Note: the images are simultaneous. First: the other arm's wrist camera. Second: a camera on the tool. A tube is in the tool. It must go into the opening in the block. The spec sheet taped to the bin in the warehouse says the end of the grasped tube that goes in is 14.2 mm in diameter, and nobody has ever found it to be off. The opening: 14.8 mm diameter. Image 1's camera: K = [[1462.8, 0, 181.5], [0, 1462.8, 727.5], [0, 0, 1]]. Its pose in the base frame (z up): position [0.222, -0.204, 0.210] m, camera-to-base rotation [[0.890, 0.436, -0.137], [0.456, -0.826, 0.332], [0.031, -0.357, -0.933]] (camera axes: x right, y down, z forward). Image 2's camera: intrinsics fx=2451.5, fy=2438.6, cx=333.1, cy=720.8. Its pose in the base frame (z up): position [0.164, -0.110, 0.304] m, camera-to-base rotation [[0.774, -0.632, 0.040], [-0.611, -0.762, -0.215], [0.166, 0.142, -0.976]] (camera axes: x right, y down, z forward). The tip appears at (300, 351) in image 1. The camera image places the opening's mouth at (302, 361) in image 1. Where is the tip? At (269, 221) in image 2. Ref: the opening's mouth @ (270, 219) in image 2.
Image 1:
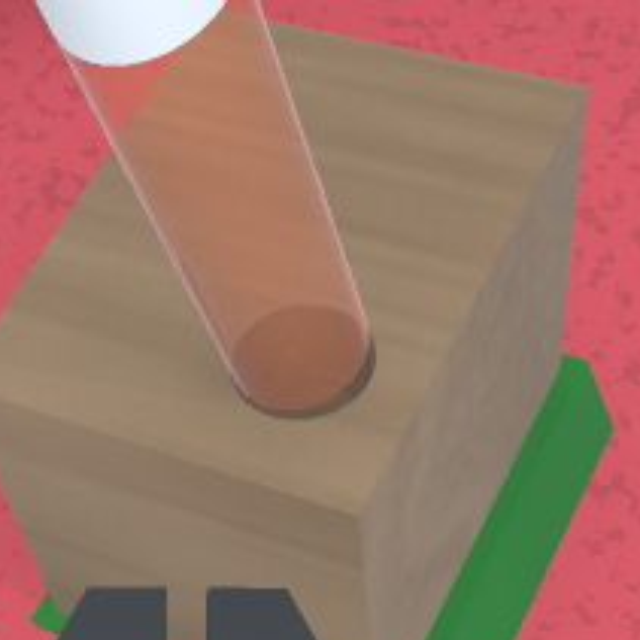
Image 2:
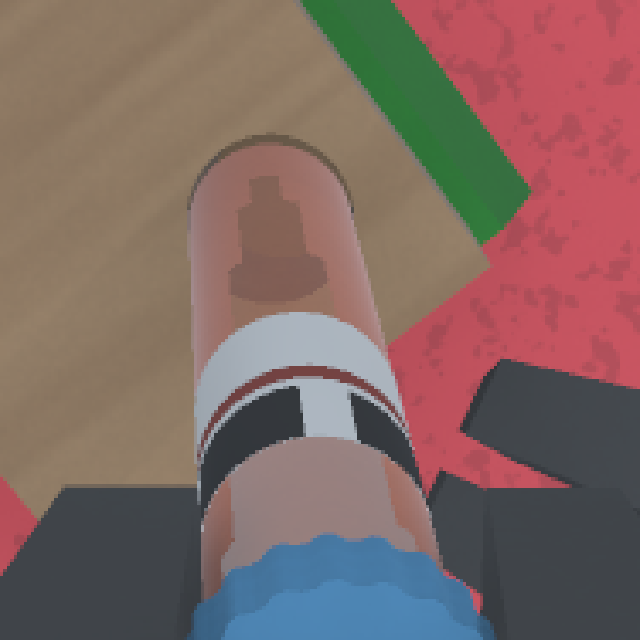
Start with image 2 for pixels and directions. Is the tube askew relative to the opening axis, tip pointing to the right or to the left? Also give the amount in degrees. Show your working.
Tip at (269, 221)
50 mm back along its center line: (298, 415)
If it were straight, that would be at (247, 279)
The difference has a component of 48.8 px to the right
At about 14.56 px/mm, that's 48.8 / 14.56 = 3.4 mm
Its tail end leans asin(3.4 / 50) = 4° that way, so its tip points to the left
Final answer: 4 degrees left
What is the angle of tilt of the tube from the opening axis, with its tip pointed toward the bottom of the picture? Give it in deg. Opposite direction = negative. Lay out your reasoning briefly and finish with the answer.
Tip at (269, 221)
50 mm back along its center line: (298, 415)
If it were straight, that would be at (247, 279)
The difference has a component of 138.6 px toward the bottom of the picture
At about 14.53 px/mm, that's 138.6 / 14.53 = 9.5 mm
Its tail end leans asin(9.5 / 50) = 11° that way, so its tip points toward the top of the picture
Final answer: -11
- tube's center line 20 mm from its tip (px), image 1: (248, 230)
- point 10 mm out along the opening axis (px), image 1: (293, 291)
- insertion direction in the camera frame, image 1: [0.16, 0.44, 0.88]
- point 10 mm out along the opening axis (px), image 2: (267, 228)
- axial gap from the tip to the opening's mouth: 1.4 mm
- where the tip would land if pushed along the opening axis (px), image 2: (270, 220)
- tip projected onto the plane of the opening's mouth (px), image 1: (302, 361)
